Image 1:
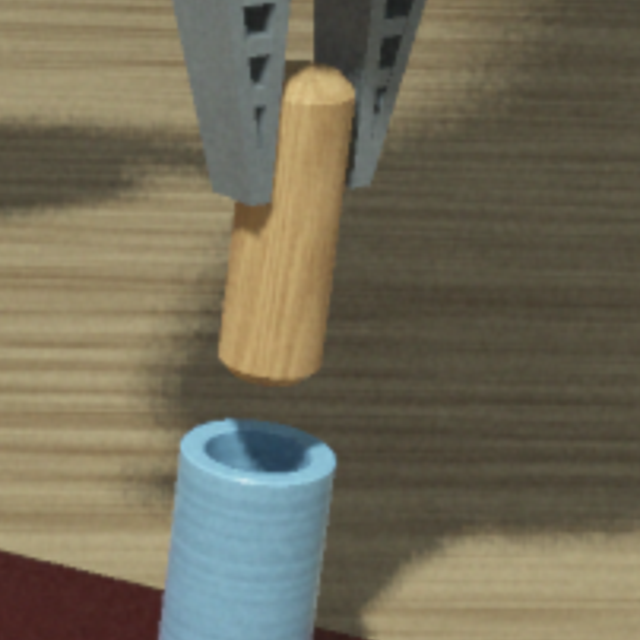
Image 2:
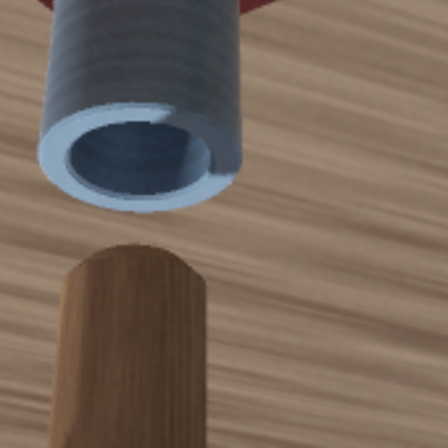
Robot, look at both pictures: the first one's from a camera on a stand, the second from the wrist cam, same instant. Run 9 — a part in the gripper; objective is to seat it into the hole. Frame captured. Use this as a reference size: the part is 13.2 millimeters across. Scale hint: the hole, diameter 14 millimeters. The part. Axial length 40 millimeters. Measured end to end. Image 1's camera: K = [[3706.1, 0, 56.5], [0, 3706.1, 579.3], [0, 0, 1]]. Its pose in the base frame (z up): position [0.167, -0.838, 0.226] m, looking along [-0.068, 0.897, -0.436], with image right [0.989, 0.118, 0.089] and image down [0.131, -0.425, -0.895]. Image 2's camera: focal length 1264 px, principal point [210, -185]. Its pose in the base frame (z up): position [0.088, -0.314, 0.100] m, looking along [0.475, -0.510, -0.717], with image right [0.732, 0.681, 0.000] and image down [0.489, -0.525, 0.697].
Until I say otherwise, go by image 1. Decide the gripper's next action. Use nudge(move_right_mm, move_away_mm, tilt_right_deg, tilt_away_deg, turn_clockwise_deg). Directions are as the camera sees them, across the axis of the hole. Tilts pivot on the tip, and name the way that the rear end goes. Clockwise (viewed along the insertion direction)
nudge(0.0, 0.0, 0, 0, 0)
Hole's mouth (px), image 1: [258, 450]
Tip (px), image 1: [267, 372]
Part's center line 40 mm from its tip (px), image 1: [303, 72]
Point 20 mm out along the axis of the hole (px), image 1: [276, 306]
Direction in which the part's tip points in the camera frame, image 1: [-0.09, 0.90, 0.43]
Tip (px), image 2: [135, 268]
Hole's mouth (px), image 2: [140, 162]
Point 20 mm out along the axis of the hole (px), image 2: [131, 368]
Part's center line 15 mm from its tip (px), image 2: [127, 439]
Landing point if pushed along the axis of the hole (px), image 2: [140, 162]
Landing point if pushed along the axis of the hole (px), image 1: [258, 450]
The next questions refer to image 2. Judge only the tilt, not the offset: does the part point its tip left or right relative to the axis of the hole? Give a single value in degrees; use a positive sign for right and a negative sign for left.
0
